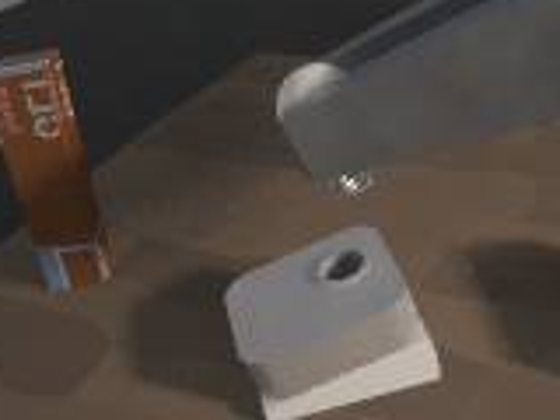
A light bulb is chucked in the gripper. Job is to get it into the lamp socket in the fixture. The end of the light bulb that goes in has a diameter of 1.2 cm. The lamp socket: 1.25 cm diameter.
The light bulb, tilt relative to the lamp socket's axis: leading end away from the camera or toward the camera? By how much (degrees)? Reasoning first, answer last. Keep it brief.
Leading end at x=351, y=181
30 mm back along its center line: x=311, y=88
If it were straight, that would be at x=314, y=81
The difference has a component of 5.0 px toward the camera
At about 1.72 px/mm, that's 5.0 / 1.72 = 2.9 mm
Its rear end leans asin(2.9 / 30) = 6° that way, so its leading end points away from the camera
Final answer: Away, 6°

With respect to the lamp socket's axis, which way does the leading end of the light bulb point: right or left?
Right
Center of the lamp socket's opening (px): x=342, y=265
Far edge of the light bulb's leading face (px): x=346, y=169
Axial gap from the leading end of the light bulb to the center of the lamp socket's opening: 24.4 mm
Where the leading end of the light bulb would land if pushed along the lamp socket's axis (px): x=378, y=253
